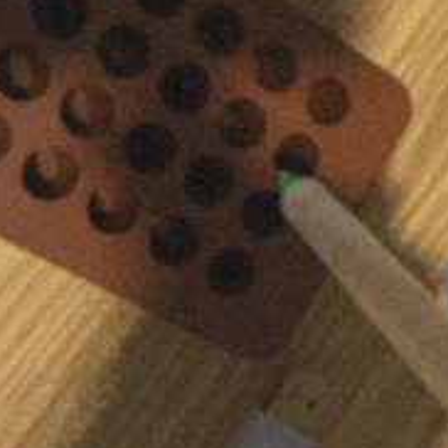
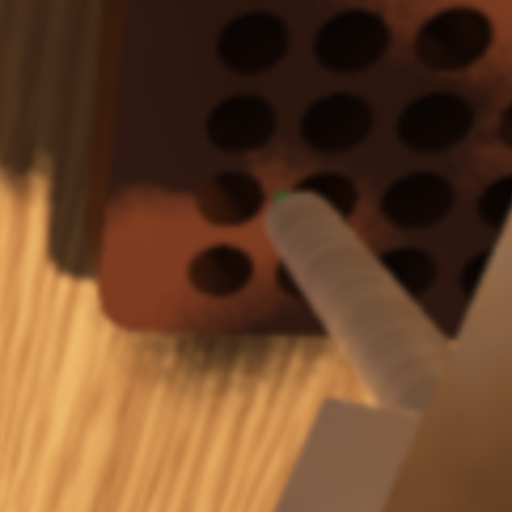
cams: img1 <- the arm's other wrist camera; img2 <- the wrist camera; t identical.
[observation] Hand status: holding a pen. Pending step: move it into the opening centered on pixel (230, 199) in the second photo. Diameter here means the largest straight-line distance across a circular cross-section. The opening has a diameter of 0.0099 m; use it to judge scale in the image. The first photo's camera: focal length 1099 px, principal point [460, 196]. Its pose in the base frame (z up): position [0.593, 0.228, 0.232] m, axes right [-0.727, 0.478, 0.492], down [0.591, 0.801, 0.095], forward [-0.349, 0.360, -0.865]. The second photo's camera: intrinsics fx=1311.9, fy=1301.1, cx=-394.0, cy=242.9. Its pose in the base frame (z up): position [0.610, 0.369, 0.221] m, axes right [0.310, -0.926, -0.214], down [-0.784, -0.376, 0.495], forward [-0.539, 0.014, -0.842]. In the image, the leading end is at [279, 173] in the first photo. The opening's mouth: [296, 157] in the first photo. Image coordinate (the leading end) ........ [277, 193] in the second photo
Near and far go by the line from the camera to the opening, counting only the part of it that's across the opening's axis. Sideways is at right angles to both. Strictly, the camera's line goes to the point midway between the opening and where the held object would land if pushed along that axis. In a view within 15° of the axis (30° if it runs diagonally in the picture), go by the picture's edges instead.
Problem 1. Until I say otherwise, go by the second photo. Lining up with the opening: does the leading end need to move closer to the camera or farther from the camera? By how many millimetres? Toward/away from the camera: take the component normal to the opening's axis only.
3.0 mm farther
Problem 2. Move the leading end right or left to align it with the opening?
Left
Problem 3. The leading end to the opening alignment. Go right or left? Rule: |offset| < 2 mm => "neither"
Left
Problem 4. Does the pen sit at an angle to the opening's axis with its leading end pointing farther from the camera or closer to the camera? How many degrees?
14° farther
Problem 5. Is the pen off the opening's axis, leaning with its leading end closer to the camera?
No
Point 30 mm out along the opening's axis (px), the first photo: [358, 168]
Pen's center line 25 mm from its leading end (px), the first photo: [320, 217]
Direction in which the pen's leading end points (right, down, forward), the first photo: [-0.41, -0.32, 0.85]
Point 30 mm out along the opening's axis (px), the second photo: [272, 301]
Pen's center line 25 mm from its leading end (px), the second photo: [312, 239]
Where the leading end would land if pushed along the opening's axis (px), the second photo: [266, 169]
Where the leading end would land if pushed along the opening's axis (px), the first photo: [265, 169]
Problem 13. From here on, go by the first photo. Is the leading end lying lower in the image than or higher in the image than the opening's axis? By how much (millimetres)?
3.6 mm lower
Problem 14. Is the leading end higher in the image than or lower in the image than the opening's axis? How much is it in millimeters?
3.6 mm lower
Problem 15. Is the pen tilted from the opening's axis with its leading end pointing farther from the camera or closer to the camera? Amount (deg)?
1° farther
